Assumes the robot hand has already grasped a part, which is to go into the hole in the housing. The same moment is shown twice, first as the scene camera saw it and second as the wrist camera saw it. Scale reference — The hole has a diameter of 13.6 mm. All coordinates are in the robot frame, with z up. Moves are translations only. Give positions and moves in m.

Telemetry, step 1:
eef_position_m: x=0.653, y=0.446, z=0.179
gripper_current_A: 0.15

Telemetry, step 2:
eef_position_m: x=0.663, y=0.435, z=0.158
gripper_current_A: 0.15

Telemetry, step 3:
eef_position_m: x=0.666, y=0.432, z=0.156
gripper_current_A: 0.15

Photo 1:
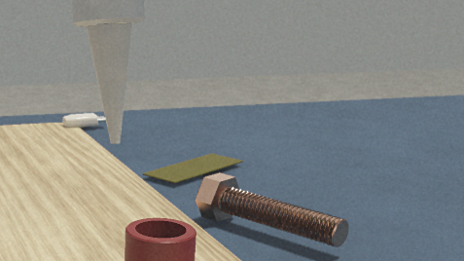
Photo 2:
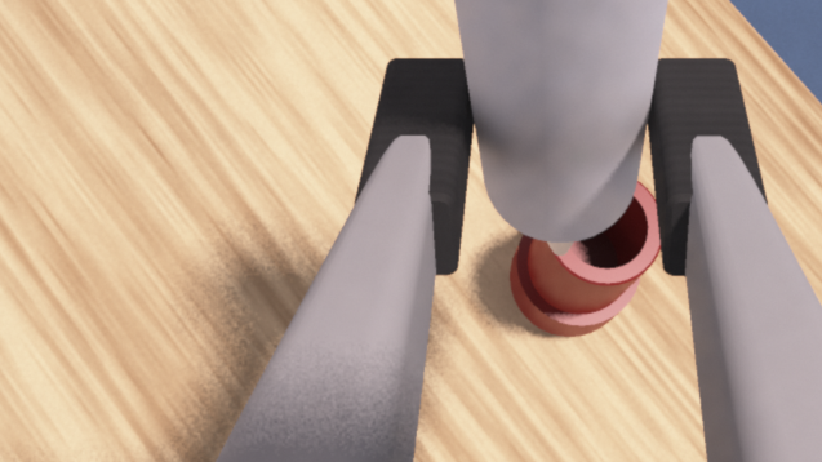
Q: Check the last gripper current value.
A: 0.15 A
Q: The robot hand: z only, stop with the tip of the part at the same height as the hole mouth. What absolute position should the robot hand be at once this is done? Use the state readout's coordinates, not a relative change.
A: x=0.666, y=0.432, z=0.132
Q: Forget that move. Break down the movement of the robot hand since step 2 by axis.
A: x=0.003, y=-0.003, z=-0.002
